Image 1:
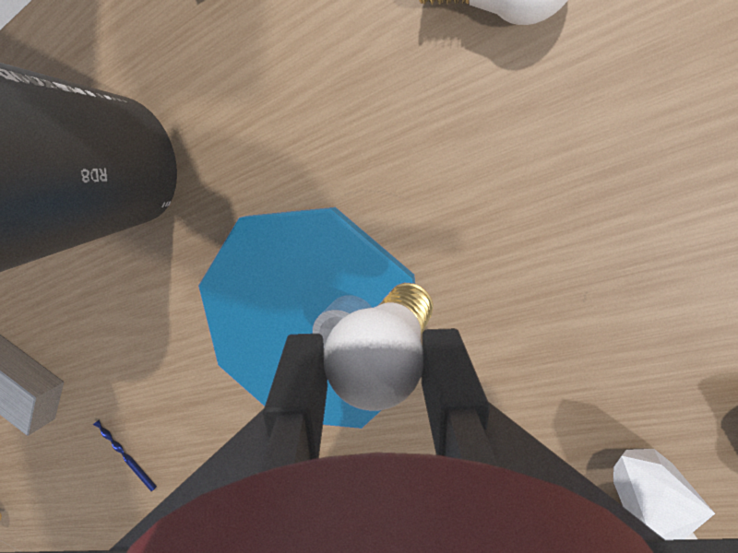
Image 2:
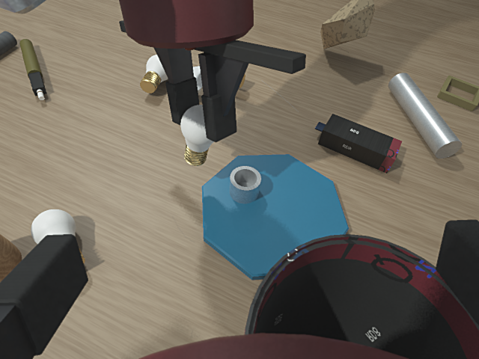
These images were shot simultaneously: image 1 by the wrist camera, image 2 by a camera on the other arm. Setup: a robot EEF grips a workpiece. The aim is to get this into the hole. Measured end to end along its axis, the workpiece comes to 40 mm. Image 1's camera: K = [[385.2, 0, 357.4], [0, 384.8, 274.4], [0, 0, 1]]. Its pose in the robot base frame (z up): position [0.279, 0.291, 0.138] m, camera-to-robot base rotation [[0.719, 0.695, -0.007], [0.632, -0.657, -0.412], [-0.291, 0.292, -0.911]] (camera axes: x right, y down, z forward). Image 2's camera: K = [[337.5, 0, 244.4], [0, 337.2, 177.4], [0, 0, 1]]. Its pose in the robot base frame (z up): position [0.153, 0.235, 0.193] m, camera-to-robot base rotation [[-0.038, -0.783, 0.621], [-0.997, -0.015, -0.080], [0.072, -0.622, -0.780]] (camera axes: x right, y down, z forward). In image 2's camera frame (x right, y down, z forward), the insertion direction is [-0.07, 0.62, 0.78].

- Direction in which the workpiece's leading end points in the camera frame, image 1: [0.42, -0.37, 0.83]
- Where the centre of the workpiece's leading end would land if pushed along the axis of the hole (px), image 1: (416,291)
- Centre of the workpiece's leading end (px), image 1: (410,303)
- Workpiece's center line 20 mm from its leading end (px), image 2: (199,136)
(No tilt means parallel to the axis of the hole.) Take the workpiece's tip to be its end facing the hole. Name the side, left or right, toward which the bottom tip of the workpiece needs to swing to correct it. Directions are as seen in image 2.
right
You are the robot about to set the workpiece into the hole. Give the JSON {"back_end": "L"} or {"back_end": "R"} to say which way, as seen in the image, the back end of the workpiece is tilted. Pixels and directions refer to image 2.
{"back_end": "R"}
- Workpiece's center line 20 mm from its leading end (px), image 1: (386,338)
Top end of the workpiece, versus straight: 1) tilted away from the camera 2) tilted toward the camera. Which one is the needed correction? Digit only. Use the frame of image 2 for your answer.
1
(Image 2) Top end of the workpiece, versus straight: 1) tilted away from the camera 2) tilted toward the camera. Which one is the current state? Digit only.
2
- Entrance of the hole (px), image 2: (245,177)
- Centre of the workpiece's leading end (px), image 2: (195,158)
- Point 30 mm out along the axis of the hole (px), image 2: (249,145)
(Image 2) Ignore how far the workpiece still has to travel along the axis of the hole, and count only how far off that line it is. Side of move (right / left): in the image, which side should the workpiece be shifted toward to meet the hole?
Right
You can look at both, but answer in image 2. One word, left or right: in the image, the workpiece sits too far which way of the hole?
left
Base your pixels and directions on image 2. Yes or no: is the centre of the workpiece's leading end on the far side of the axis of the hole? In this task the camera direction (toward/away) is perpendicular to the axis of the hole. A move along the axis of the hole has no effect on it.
Yes
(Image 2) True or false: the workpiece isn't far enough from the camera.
False
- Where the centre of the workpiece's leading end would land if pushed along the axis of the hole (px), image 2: (195,168)
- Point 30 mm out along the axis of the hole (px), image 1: (303,383)
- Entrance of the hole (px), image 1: (338,336)
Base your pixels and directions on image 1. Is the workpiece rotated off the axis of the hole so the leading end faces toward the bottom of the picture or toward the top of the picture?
Up
